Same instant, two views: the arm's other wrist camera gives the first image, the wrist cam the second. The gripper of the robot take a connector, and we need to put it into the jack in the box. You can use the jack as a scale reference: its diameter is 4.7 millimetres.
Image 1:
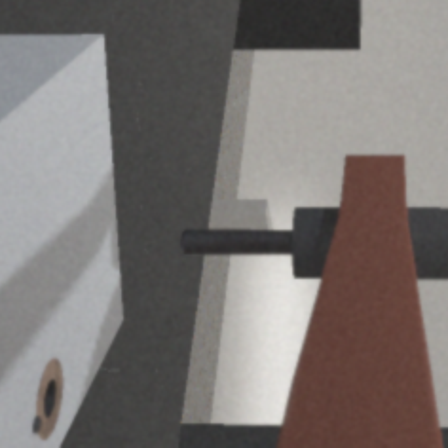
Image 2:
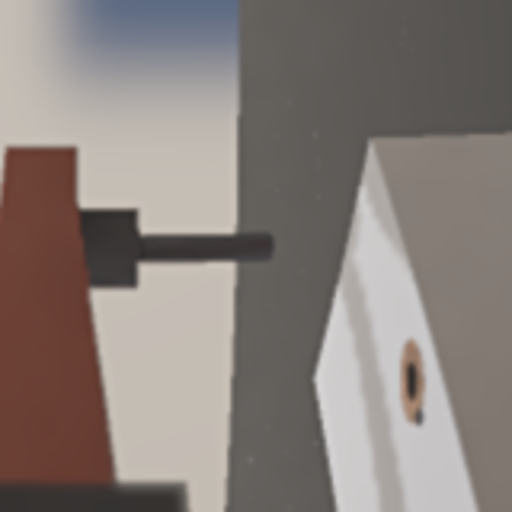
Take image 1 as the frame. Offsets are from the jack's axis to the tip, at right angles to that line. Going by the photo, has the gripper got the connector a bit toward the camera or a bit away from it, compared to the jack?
A bit away from the camera, 21.5 mm.
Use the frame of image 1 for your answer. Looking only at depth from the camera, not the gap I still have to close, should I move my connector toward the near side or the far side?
Toward the near side.
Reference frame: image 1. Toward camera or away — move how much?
21.5 mm toward the camera.
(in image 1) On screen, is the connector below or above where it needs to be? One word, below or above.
above
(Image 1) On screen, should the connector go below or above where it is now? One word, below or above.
below
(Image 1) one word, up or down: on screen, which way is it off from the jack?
up
